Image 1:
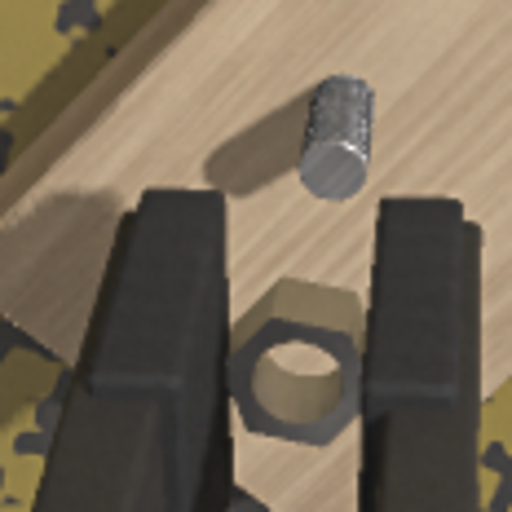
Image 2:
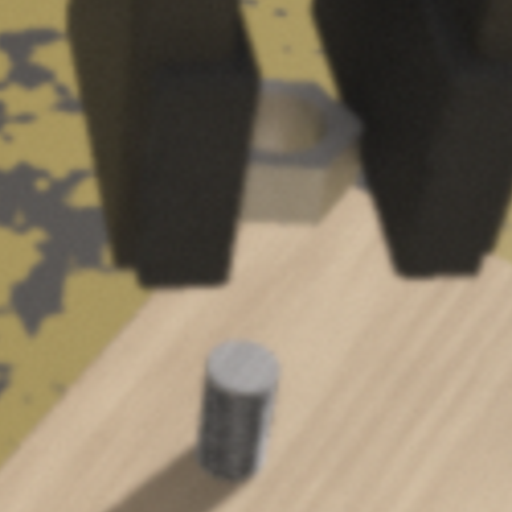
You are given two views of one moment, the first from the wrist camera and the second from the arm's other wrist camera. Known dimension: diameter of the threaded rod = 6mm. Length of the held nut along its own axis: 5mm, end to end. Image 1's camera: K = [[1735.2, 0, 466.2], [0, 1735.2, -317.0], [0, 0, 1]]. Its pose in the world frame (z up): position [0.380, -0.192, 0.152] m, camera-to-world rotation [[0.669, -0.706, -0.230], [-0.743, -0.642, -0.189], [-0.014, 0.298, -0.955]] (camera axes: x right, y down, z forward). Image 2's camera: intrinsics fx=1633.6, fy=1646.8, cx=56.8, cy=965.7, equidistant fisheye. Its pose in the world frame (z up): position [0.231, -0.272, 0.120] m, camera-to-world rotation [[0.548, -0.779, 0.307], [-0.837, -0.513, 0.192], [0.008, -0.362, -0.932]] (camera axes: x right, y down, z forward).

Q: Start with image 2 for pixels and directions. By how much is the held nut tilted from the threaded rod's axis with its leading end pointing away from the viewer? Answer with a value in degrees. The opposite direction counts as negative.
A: -2
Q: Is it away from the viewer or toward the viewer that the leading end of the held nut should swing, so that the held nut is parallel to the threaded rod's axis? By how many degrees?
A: Away, 2 deg
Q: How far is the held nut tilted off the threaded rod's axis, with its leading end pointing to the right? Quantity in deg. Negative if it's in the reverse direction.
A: +2
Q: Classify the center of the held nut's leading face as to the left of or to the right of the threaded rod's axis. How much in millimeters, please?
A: 0 mm
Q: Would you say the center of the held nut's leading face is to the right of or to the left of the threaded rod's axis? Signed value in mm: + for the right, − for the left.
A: 0
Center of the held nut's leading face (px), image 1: [307, 337]
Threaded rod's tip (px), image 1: [332, 172]
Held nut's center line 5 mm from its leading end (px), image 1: [298, 382]
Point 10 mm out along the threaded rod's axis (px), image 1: [321, 244]
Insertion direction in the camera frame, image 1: [0.01, -0.30, 0.95]
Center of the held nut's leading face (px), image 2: [273, 180]
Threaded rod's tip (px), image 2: [243, 365]
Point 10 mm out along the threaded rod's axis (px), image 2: [257, 273]
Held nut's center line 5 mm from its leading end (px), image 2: [278, 122]
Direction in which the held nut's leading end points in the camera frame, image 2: [0.02, 0.39, 0.92]
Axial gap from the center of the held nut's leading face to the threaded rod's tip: 20 mm
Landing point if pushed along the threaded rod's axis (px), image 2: [244, 374]
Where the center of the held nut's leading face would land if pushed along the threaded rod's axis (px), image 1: [331, 181]
